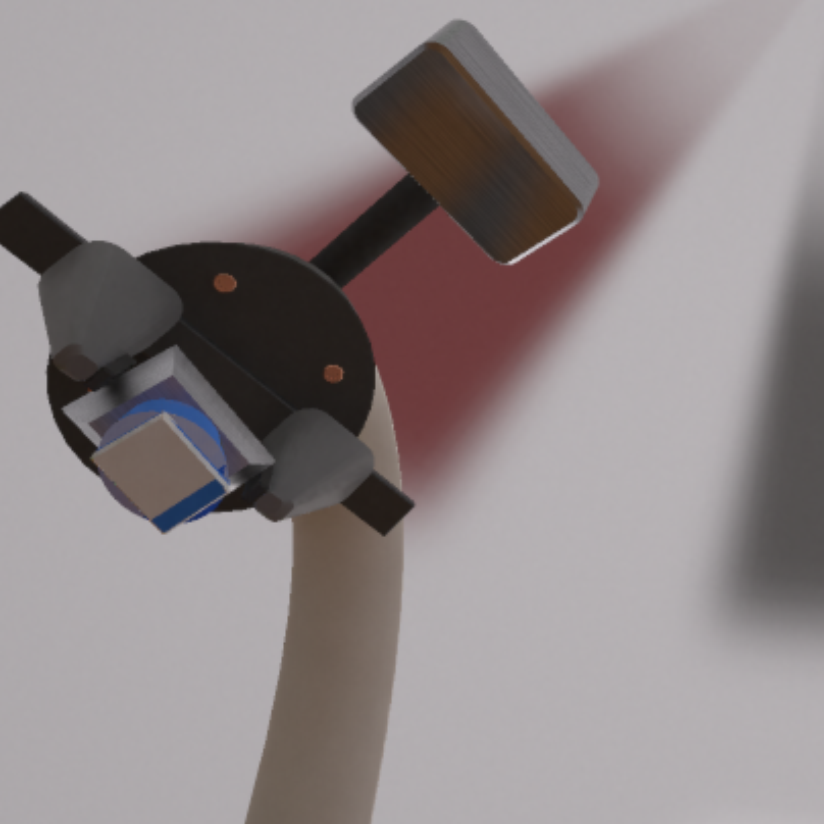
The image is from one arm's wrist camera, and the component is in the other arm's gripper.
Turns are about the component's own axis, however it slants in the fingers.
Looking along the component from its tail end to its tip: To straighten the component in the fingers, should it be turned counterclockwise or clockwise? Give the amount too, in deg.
11.4° clockwise

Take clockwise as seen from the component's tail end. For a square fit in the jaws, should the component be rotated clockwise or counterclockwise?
Clockwise
